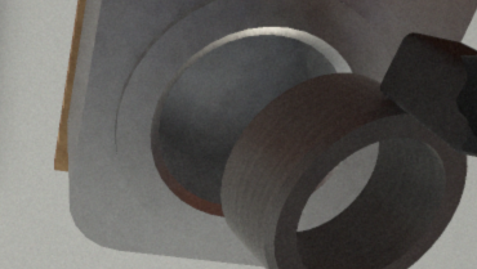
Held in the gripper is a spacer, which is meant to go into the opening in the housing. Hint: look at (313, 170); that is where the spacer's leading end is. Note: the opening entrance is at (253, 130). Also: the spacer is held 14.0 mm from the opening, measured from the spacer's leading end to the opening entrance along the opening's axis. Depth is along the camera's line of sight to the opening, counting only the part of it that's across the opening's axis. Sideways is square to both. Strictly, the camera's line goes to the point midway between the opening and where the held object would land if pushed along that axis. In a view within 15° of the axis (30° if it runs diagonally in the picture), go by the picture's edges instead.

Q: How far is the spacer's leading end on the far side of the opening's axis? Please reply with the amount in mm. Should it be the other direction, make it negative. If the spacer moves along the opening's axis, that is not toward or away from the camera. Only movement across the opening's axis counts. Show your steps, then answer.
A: Leading end at (313, 170), opening at (253, 130)
Gap along the axis ≈ 14.0 mm
Pushed straight in, it lands at (286, 134)
Its miss has a component of 20.7 px away from the camera
Scale that way ≈ 4.82 px/mm
Offset = 20.7 / 4.82 = 4.3 mm
Answer: 4.3
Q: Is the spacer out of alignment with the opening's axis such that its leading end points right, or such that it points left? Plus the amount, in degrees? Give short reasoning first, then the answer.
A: Leading end at (313, 170)
10 mm back along its center line: (353, 200)
If it were straight, that would be at (337, 201)
The difference has a component of 14.2 px right
At about 7.29 px/mm, that's 14.2 / 7.29 = 1.9 mm
Its rear end leans asin(1.9 / 10) = 11° that way, so its leading end points left
Answer: left, 11°
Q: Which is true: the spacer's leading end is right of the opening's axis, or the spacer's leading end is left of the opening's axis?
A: right
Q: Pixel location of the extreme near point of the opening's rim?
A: (203, 60)
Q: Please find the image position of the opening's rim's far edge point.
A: (298, 193)
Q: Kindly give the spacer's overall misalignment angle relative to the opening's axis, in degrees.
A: 14°
